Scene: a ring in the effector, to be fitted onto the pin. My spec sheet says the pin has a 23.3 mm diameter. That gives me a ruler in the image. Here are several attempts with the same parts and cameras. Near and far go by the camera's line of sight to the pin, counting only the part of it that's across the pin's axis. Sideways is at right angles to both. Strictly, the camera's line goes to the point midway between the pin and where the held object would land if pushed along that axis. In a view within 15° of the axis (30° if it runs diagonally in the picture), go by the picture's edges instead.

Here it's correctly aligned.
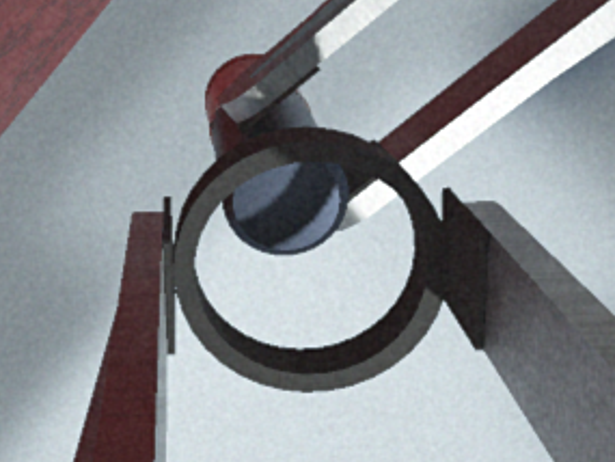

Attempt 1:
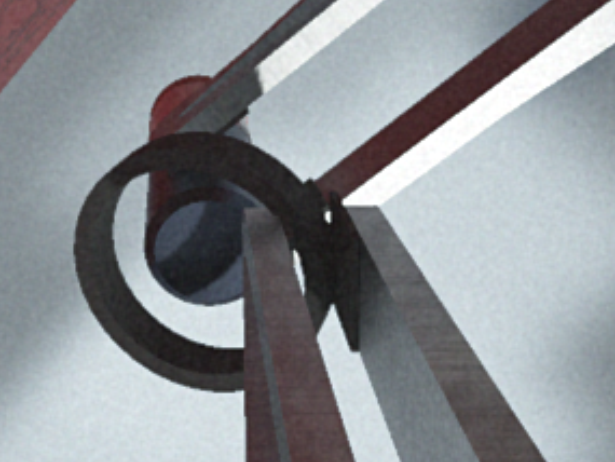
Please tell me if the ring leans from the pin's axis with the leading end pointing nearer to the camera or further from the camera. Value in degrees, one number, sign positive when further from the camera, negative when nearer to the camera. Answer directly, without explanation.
0
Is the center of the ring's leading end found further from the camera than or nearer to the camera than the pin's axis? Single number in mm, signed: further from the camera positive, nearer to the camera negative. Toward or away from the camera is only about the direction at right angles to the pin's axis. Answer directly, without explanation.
-6

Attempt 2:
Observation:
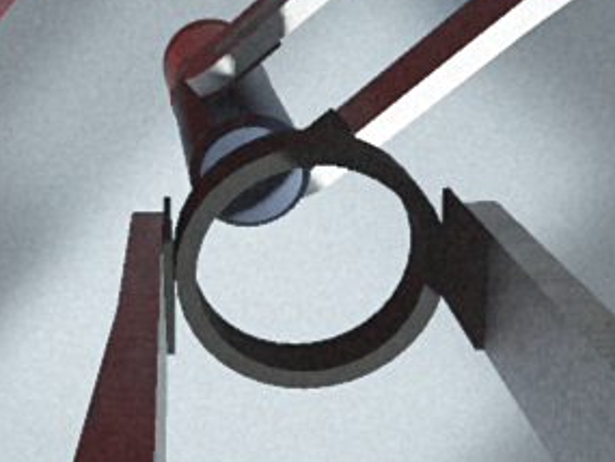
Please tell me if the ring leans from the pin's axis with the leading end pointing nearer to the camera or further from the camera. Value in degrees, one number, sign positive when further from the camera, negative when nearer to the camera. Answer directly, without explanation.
0
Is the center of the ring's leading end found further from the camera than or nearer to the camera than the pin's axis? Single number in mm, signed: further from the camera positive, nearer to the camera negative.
2

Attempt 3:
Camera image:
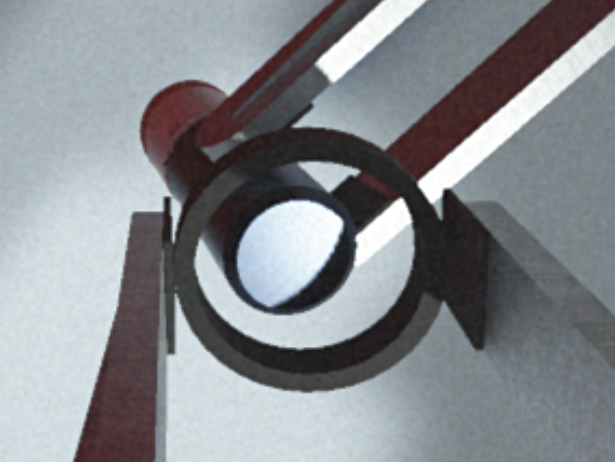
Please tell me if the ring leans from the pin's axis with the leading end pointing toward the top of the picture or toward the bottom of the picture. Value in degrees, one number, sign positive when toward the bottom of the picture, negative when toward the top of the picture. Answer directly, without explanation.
0
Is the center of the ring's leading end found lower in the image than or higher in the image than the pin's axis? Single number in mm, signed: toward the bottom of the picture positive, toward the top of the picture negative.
-3

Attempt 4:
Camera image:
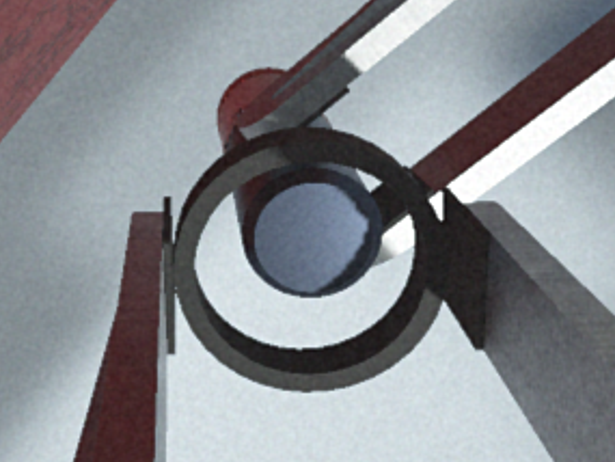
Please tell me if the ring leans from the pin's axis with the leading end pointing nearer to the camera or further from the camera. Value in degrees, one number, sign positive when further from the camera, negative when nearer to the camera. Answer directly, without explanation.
0

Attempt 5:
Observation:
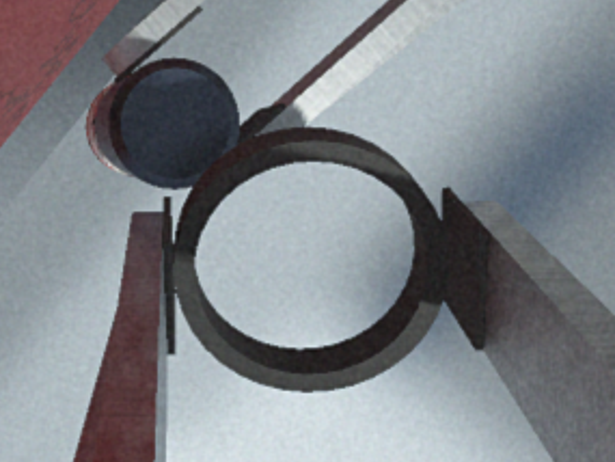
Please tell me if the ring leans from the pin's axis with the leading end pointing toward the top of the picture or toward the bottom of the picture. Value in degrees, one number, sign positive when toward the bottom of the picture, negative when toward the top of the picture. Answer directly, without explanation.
-15
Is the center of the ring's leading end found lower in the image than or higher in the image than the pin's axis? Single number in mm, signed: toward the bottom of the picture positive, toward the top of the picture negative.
20

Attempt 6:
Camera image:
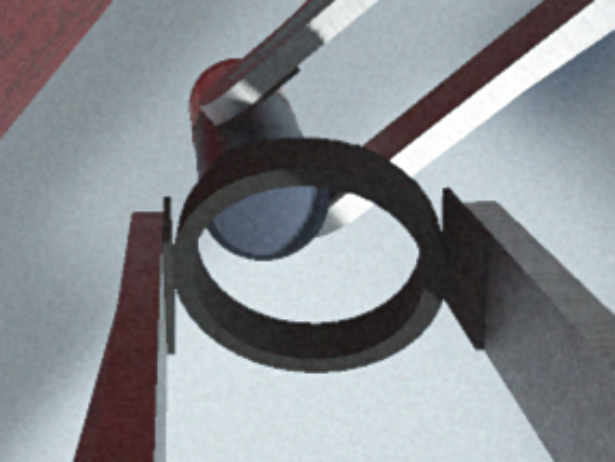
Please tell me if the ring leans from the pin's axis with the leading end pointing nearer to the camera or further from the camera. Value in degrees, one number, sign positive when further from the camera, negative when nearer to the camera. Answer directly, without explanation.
-16
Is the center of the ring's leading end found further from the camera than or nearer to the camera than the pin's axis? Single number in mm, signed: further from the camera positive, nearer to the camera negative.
2
